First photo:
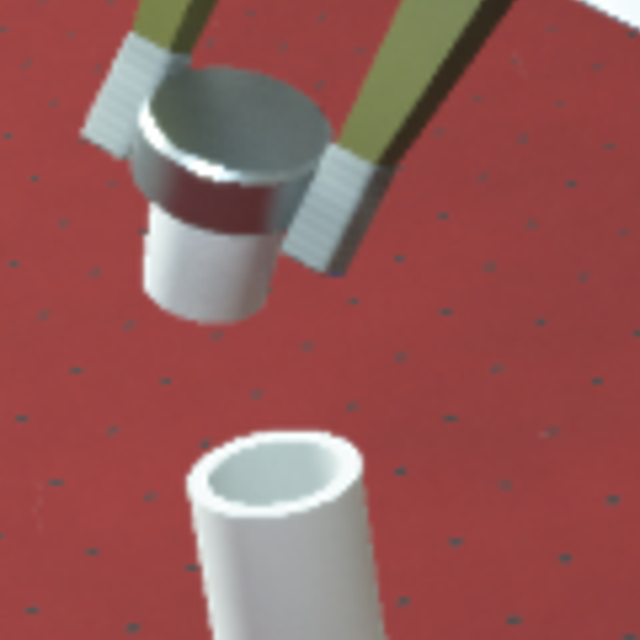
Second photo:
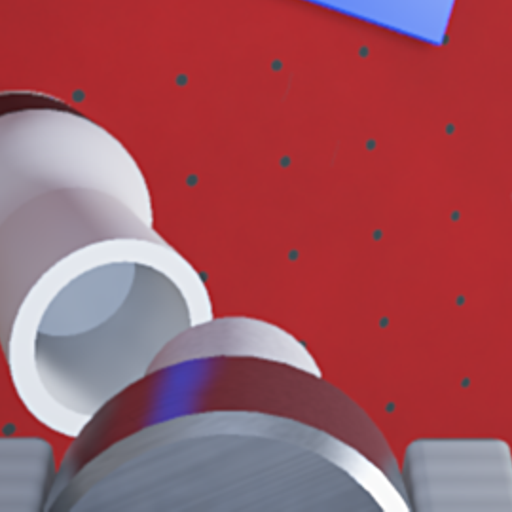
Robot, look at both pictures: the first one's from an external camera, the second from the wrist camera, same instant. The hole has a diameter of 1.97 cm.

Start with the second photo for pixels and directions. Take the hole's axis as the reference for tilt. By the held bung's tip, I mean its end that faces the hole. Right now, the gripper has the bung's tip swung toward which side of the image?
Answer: Right
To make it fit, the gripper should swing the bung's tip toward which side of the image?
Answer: Left
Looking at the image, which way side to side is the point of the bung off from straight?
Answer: Right
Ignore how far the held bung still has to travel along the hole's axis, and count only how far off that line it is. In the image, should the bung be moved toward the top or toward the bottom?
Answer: Bottom
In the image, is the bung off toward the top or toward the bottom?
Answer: Top
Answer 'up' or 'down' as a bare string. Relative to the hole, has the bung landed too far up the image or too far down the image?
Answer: up
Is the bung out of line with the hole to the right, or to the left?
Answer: right
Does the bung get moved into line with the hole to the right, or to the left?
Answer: left
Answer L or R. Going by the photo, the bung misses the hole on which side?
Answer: R
